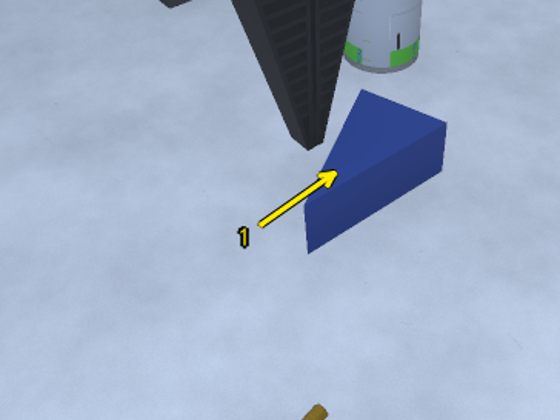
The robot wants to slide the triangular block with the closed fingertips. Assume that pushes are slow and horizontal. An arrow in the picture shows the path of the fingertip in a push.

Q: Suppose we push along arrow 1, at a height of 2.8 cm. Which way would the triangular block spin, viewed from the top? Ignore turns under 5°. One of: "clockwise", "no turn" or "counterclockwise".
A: counterclockwise
